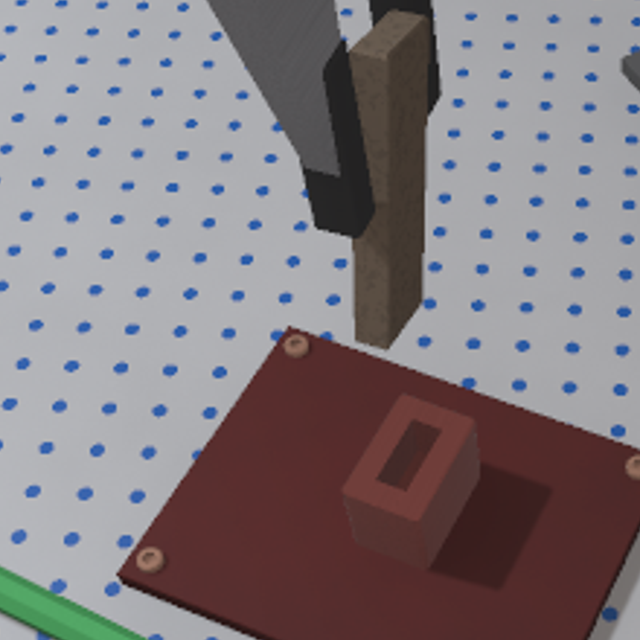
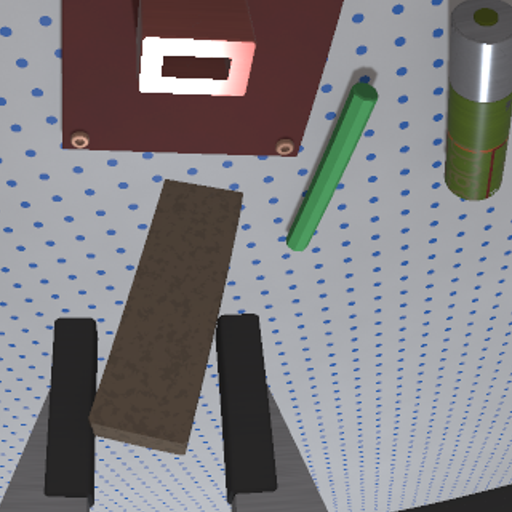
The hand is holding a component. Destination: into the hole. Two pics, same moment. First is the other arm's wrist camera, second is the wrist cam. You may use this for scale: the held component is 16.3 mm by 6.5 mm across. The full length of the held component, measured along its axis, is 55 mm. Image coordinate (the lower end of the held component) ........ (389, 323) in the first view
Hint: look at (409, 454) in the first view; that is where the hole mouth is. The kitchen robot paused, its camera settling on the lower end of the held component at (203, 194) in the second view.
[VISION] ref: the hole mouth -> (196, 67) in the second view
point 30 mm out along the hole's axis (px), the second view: (206, 157)

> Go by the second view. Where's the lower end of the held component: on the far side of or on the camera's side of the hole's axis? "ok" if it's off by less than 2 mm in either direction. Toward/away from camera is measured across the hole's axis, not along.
ok

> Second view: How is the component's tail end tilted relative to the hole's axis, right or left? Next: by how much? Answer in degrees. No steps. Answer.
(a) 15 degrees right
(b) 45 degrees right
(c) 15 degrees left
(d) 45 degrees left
c

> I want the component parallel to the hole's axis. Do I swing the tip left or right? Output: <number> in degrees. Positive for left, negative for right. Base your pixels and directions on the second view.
15
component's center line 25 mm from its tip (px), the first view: (389, 203)
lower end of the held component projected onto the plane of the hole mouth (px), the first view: (412, 449)
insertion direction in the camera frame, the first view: [0.01, 0.50, 0.86]
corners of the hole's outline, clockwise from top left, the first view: (412, 418), (442, 429), (406, 491), (375, 480)

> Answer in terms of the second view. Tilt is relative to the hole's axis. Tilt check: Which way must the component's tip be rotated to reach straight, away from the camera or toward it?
The tip must be rotated 3° toward the camera.

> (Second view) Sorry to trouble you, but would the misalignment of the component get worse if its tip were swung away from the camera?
Yes
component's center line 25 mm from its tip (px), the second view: (177, 293)
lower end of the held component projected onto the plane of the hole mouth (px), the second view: (190, 67)

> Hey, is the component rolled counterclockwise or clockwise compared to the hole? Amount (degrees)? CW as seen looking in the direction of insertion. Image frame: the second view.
5 degrees counterclockwise
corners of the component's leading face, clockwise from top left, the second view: (167, 179), (241, 192), (238, 209), (167, 196)
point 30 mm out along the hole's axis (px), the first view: (392, 364)

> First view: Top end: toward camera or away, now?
away

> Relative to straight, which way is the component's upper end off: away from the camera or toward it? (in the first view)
Its upper end is off away from the camera.
